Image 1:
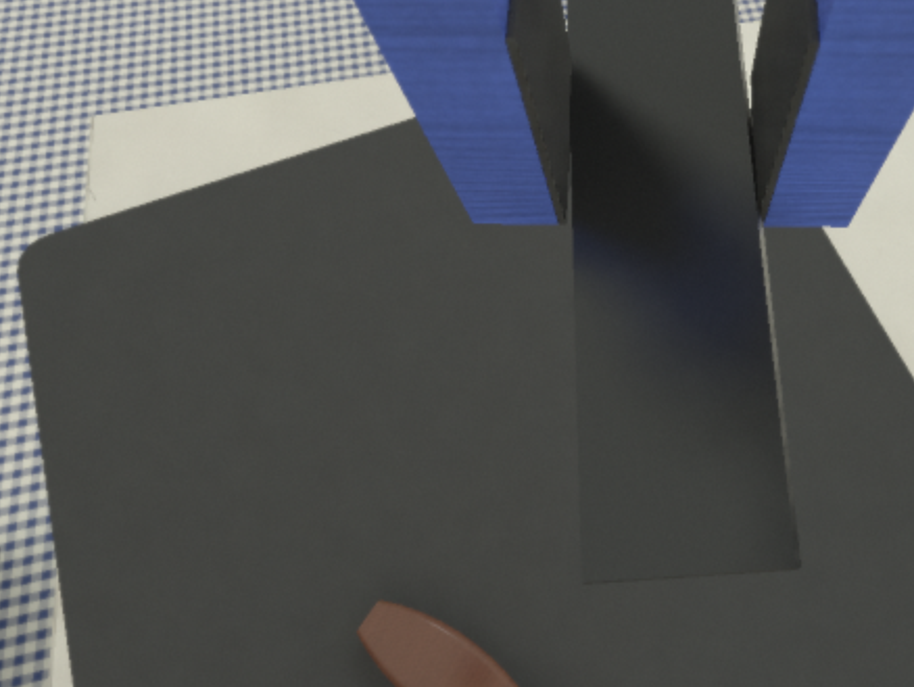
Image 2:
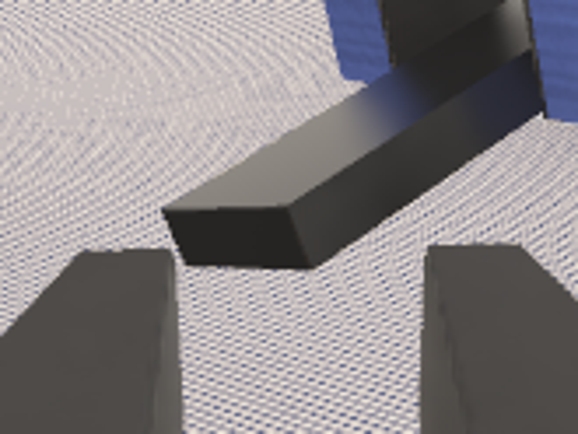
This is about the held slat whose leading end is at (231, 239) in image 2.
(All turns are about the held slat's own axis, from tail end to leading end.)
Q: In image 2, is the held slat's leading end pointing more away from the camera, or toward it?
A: toward
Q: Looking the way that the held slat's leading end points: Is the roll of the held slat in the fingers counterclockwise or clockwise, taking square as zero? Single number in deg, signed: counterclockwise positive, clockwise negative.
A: -11.8
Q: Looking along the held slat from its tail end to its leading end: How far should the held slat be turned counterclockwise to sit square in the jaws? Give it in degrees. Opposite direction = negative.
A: +11.8
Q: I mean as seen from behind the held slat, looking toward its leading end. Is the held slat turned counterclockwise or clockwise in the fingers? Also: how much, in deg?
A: clockwise, 11.8°
